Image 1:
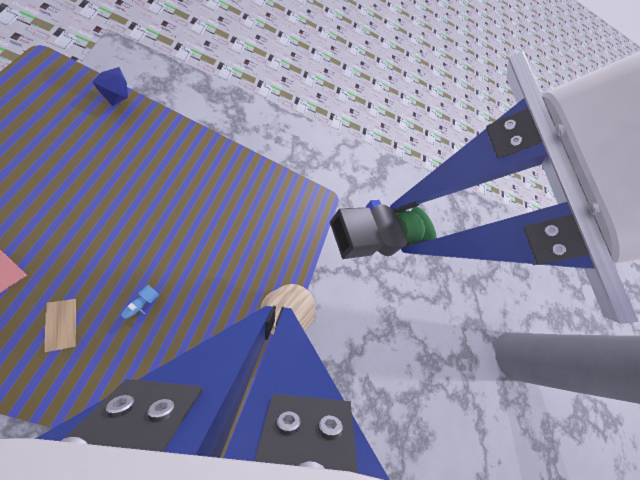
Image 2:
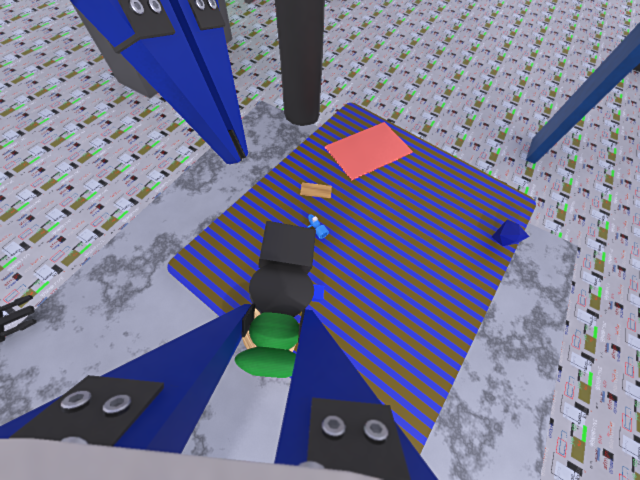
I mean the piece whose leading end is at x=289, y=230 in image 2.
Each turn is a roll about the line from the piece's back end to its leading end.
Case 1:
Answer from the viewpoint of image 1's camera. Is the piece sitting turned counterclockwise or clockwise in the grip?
counterclockwise
